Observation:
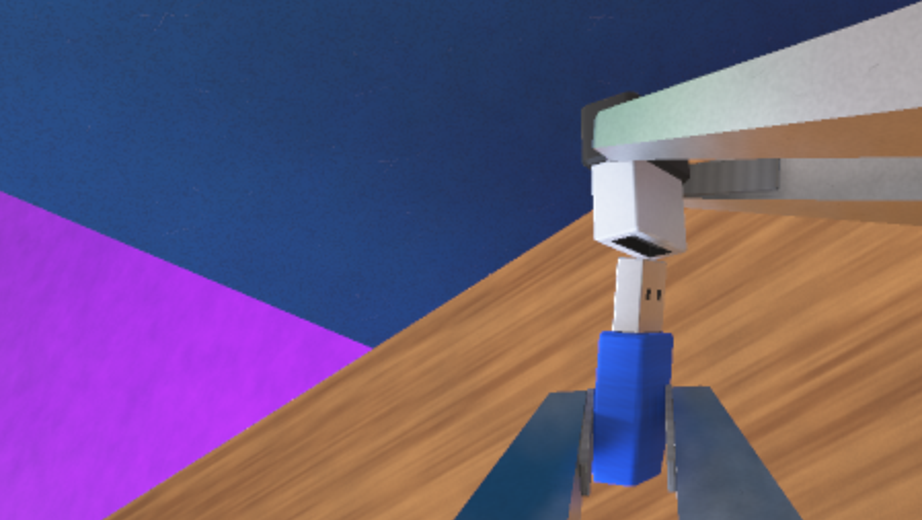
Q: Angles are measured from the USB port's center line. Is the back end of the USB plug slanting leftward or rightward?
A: It slants leftward.

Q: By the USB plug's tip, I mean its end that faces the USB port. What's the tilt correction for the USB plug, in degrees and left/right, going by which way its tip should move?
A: 7° left

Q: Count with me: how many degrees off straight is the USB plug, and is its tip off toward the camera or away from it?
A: 16 degrees, toward the camera.

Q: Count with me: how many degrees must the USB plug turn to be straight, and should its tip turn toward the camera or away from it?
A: 16 degrees, away from the camera.
